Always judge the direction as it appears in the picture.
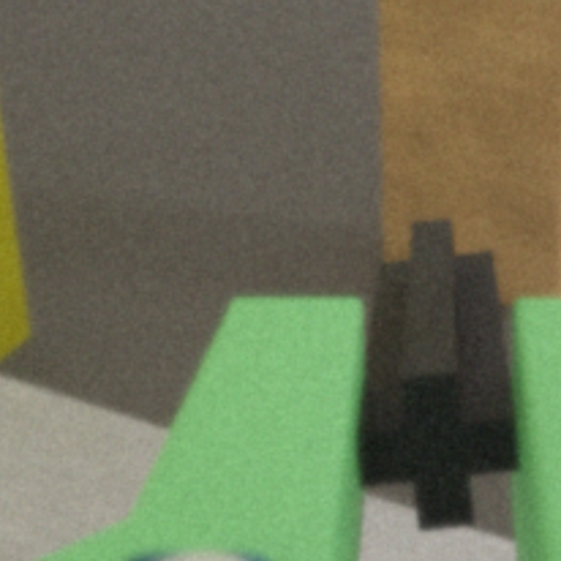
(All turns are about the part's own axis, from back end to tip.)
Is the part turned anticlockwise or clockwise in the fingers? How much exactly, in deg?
6° anticlockwise
